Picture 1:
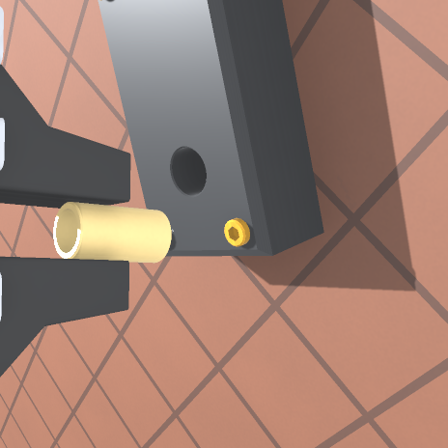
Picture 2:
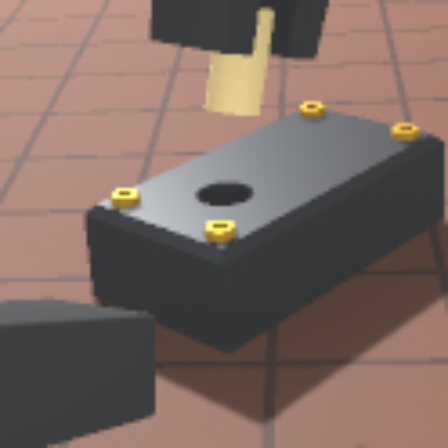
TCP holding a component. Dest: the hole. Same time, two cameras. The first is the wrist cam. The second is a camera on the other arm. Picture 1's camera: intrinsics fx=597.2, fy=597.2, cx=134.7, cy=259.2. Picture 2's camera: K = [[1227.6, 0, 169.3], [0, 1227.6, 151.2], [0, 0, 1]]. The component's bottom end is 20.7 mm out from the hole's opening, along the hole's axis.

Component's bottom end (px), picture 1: x=154, y=236
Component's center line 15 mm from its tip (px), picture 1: x=79, y=231
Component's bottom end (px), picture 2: x=232, y=111
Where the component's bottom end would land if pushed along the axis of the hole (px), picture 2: x=238, y=225
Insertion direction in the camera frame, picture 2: [0.08, 0.92, 0.37]
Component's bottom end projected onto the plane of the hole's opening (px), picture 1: x=234, y=207
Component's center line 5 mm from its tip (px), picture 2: x=236, y=81
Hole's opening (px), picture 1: x=187, y=172
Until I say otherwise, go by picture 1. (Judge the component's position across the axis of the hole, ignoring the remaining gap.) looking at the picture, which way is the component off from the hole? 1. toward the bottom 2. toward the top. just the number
1
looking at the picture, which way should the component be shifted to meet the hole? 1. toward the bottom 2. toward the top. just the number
2
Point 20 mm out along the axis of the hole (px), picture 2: x=218, y=89
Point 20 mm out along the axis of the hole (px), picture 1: x=111, y=194
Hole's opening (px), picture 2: x=224, y=193
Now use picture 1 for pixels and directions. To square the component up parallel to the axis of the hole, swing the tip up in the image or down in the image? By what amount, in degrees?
Up, 18.4°
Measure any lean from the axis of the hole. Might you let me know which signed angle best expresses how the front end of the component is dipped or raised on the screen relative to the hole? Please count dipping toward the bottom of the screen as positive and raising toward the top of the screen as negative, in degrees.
+18.4°
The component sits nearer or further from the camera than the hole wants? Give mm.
Nearer, 9.7 mm.
